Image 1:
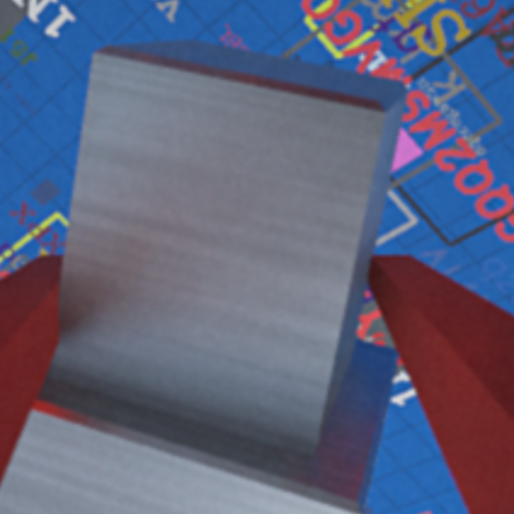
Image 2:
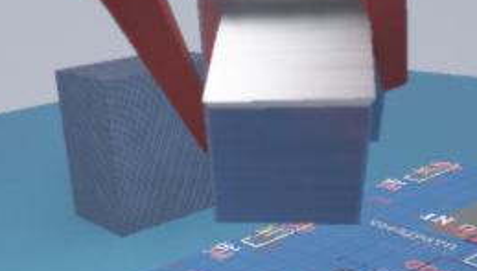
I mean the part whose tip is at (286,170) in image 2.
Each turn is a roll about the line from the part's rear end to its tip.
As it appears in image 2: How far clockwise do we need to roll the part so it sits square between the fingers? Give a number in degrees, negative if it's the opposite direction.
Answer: -16.3
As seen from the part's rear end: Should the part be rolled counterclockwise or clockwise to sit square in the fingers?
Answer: Clockwise
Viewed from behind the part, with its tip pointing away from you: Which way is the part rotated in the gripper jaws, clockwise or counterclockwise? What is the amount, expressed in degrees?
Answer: Counterclockwise, 16.3°
